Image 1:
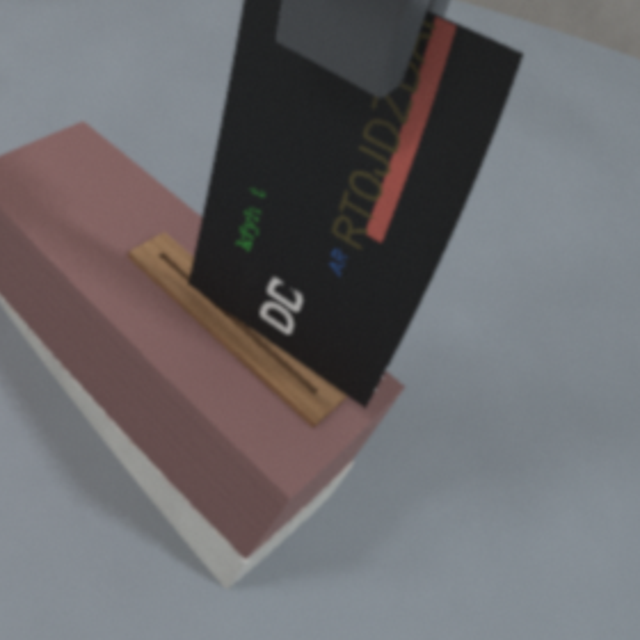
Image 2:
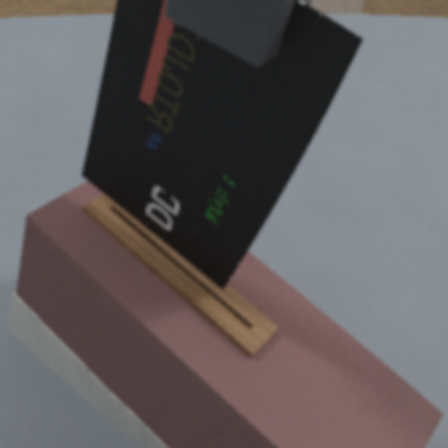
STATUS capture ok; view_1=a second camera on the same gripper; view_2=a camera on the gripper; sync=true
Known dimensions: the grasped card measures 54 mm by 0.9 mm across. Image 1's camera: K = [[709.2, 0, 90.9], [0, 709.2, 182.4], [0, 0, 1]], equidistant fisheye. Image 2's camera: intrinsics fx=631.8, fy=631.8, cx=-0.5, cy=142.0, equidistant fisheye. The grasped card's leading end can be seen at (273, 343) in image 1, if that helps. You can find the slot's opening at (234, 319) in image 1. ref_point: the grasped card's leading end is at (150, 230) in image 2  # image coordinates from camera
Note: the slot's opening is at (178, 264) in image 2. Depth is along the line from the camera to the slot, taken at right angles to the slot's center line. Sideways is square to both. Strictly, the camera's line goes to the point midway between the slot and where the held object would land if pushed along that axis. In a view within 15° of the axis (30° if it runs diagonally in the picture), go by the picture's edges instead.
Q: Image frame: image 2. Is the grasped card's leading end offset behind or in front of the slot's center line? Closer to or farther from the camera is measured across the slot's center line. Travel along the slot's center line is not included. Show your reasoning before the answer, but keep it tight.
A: Image 2: tip at (150, 230), slot at (178, 264)
Image 1: tip at (273, 343), slot at (234, 319)
Let g be the gap along the axis, d the offset away from image 2's camera, and s the offset to the right in image 2
s ≈ -11.0 mm
In image 2 it looks 5.9 mm out along the axis: 0.67 g + 0.74 d + 0.03 s = 5.9
In image 1 it looks -2.5 mm out along the axis: 0.65 g - 0.76 d + 0.05 s = -2.5
Solving: g = 3.3 mm, d = 5.4 mm
Answer: behind
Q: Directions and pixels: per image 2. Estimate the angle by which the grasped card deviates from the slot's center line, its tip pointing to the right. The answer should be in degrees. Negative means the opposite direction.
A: -2
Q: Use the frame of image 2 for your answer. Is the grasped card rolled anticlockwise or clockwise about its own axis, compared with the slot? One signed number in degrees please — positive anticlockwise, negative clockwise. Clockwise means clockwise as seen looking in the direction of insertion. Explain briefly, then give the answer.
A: Across its tip, its midline runs from (85, 178) to (219, 286)
Matched to the slot, that would run from (90, 174) to (215, 291)
So it's rolled about 5° anticlockwise
Answer: 5
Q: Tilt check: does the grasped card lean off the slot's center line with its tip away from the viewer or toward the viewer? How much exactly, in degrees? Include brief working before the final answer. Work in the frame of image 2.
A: Tip at (150, 230)
50 mm back along its center line: (198, 102)
If it were straight, that would be at (196, 87)
The difference has a component of 12.2 px toward the viewer
At about 2.39 px/mm, that's 12.2 / 2.39 = 5.1 mm
Its back end leans asin(5.1 / 50) = 6° that way, so its tip points away from the viewer
Answer: 6 degrees away
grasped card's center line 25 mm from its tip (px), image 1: (301, 264)
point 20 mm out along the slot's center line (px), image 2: (198, 217)
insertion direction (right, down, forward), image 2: [-0.06, 0.75, 0.66]
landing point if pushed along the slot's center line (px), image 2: (147, 238)
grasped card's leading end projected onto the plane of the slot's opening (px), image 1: (269, 351)
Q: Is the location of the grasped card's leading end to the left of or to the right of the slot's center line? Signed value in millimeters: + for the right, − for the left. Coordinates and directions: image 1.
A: 10.9
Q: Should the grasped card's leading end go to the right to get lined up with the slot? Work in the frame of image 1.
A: no
